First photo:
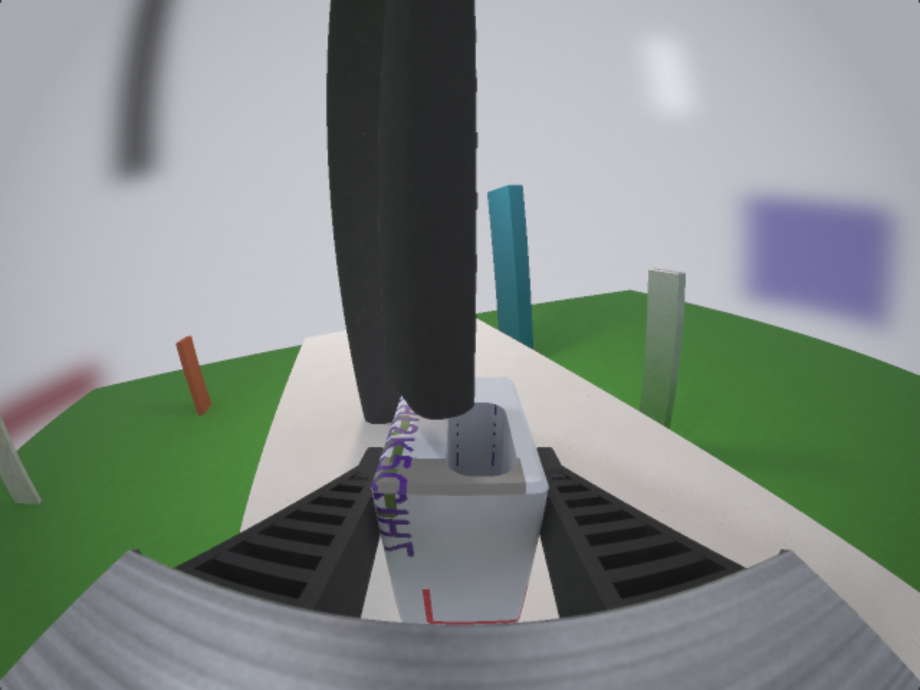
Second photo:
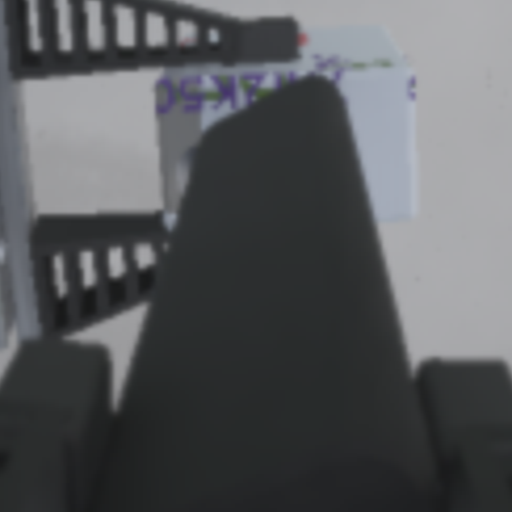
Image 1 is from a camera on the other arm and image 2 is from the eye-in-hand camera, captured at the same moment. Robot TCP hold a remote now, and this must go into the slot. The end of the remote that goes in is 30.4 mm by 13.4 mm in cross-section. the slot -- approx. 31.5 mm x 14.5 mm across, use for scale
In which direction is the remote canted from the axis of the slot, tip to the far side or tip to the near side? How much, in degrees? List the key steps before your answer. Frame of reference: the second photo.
If it were straight, the remote would be seen about 14° from end-on
It's seen about 14° from end-on
Its rear end leans 14 - 14 = 0°
Answer: 0 degrees

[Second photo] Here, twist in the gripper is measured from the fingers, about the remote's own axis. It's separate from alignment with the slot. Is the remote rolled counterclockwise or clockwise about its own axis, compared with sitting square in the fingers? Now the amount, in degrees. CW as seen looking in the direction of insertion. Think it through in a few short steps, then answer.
Across its tip, its midline runs from (210, 160) to (336, 94)
Square in the fingers, that would run from (201, 124) to (344, 130)
So it's rolled about 31° counterclockwise
Answer: 31 degrees counterclockwise

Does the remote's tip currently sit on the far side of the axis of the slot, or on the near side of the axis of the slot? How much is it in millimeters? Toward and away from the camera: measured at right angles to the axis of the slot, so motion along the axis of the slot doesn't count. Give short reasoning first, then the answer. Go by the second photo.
The second photo: tip at (272, 127), slot at (252, 175)
The first photo: tip at (426, 390), slot at (479, 433)
Let g be the gap along the axis, d the offset away from the second photo's camera, and s the offset to the right in the second photo
s ≈ 3.4 mm
In the second photo it looks -9.7 mm out along the axis: 0.29 g + 0.96 d - 0.03 s = -9.7
In the first photo it looks 9.4 mm out along the axis: 0.85 g - 0.04 d + 0.53 s = 9.4
Solving: g = 8.3 mm, d = -12.5 mm
Answer: 12.5 mm to the near side

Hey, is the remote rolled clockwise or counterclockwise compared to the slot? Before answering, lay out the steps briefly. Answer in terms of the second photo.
Across its tip, its midline runs from (210, 160) to (336, 94)
Matched to the slot, that would run from (201, 130) to (344, 124)
So it's rolled about 26° counterclockwise
Answer: counterclockwise

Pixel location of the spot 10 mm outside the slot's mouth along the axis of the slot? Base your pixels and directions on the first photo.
(480, 393)

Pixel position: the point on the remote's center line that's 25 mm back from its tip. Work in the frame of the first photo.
(422, 280)

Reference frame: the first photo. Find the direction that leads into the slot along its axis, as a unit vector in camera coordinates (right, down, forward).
[0.00, 0.95, 0.30]

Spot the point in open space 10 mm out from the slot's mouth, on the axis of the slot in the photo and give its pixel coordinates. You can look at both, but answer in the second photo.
(250, 189)

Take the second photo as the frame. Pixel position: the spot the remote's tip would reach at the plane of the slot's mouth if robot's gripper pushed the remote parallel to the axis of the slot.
(273, 117)

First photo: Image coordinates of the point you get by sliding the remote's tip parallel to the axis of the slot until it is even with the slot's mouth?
(427, 422)

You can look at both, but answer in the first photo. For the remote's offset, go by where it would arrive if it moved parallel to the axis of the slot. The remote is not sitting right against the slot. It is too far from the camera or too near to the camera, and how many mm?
Too far from the camera, by 5.3 mm.

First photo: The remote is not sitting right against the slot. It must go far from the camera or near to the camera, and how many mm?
Near to the camera, by 5.3 mm.
